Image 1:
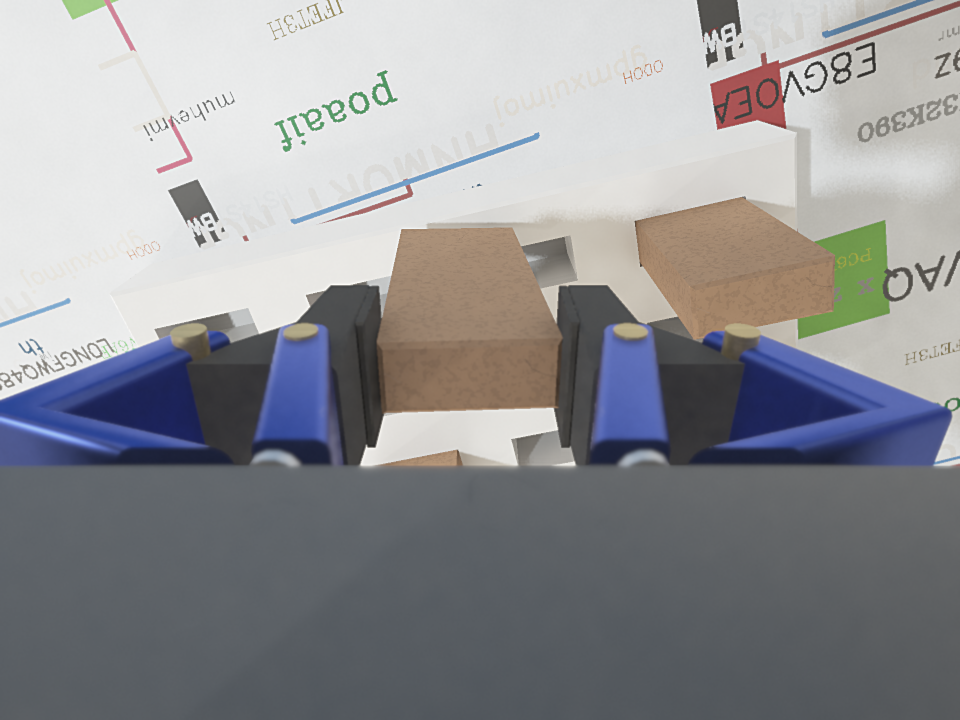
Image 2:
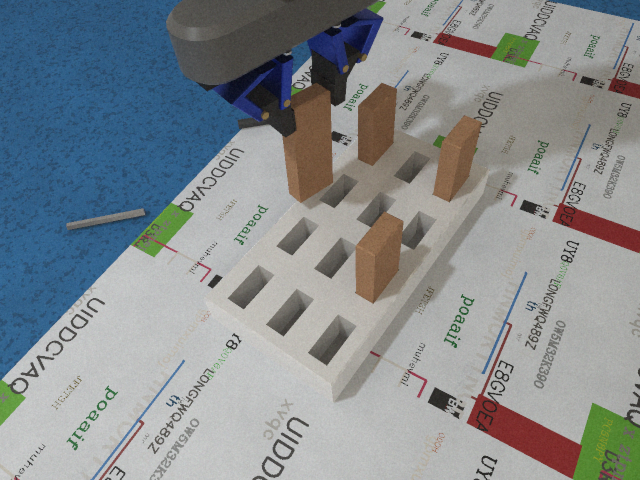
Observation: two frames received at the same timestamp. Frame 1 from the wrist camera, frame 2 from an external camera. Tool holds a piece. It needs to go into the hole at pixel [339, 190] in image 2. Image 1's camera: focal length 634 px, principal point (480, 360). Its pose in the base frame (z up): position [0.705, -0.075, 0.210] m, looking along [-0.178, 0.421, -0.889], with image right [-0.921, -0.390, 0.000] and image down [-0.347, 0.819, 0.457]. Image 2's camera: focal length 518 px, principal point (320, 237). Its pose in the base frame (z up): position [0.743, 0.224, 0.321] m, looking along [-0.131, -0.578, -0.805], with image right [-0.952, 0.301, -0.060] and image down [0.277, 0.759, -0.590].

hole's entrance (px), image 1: (522, 269)
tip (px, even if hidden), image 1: (457, 250)
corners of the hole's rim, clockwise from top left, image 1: (465, 258), (570, 235), (578, 280), (476, 302)
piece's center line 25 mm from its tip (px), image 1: (460, 278)
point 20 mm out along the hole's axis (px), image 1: (526, 294)
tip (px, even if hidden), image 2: (311, 189)
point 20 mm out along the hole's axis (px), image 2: (338, 172)
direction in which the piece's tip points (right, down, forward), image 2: [0.04, 0.64, 0.76]
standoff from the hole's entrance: 9.3 mm
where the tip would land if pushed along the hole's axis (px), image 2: (312, 197)
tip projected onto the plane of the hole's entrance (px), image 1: (458, 241)

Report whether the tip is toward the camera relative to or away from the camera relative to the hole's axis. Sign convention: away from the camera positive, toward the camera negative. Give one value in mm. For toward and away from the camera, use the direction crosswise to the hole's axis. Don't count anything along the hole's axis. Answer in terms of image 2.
-4.6

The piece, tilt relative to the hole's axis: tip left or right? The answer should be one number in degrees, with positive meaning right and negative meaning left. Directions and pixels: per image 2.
-1.5

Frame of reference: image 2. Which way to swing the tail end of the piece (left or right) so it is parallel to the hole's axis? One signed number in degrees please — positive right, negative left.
-1.5

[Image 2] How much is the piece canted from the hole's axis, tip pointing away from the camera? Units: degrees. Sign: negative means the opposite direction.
-3.8

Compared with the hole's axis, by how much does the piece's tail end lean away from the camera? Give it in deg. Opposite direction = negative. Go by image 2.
3.8

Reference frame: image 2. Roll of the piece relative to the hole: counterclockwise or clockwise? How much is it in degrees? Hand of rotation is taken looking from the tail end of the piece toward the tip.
clockwise, 13.1°

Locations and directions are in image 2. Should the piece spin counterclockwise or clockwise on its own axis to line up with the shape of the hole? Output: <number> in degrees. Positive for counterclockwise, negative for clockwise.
13.1
